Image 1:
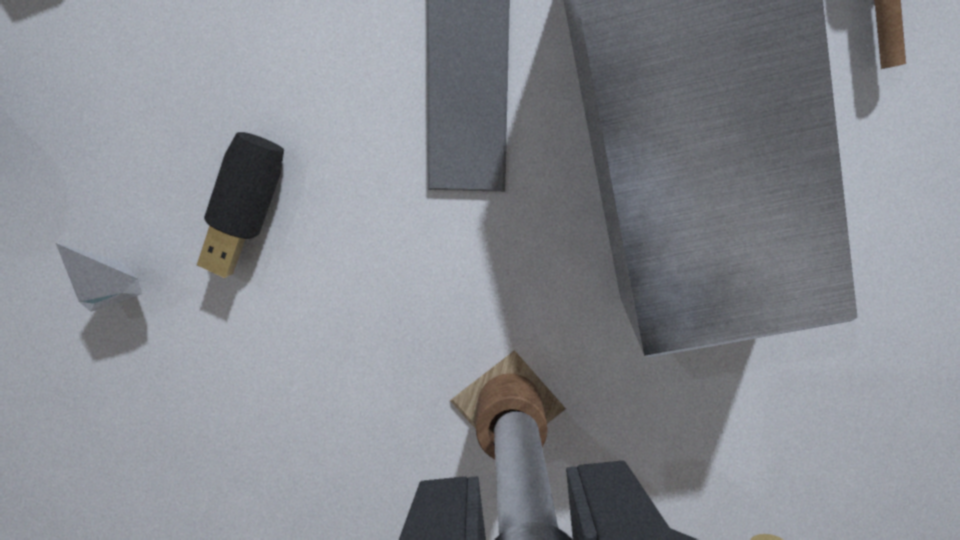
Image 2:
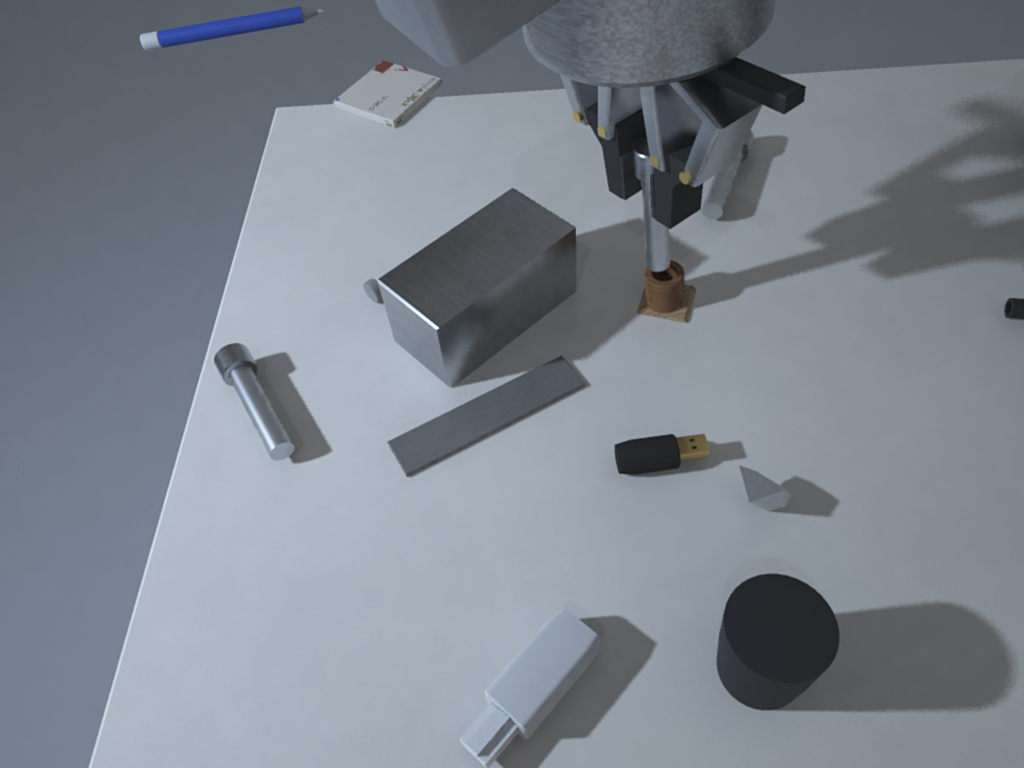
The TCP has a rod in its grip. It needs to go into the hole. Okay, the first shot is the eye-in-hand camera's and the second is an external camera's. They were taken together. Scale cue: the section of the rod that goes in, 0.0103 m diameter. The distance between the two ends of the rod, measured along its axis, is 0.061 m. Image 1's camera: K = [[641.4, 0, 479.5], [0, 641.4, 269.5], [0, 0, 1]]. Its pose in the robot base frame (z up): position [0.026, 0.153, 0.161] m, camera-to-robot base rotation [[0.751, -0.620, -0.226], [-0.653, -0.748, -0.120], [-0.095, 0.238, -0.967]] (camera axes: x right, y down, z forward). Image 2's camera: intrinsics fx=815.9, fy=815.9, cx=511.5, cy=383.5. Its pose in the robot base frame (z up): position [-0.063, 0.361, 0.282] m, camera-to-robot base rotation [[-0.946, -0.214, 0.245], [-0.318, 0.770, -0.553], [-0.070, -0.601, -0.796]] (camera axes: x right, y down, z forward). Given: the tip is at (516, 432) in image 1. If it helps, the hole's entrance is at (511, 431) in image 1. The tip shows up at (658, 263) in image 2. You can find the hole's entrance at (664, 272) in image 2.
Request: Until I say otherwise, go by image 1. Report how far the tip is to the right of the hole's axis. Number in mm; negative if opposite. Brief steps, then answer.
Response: Tip at (516, 432), hole at (511, 431)
Gap along the axis ≈ 6.4 mm
Pushed straight in, it lands at (515, 421)
Its miss has a component of 4.6 px right
Scale that way ≈ 4.11 px/mm
Offset = 4.6 / 4.11 = 1.1 mm
=> 1.1
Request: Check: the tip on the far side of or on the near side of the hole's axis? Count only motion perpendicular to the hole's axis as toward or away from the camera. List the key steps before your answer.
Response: Image 1: tip at (516, 432), hole at (511, 431)
Image 2: tip at (658, 263), hole at (664, 272)
Let g be the gap along the axis, d the offset away from image 1's camera, and s the offset to the right in image 1
s ≈ 1.1 mm
In image 1 it looks 0.4 mm out along the axis: 0.41 g + 0.91 d - 0.01 s = 0.4
In image 2 it looks 4.1 mm out along the axis: 0.72 g + 0.45 d + 0.53 s = 4.1
Solving: g = 6.4 mm, d = -2.4 mm
=> near side
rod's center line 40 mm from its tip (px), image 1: (528, 532)
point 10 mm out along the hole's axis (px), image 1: (512, 449)
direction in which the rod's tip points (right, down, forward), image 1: [0.00, -0.18, 0.98]
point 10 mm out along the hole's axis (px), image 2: (663, 255)
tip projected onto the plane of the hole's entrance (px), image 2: (658, 273)
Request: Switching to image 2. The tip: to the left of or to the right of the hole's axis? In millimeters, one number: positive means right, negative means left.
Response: -2.5
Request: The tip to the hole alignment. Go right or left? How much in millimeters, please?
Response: right, 2.5 mm
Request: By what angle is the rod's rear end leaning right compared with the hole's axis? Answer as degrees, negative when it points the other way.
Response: 0
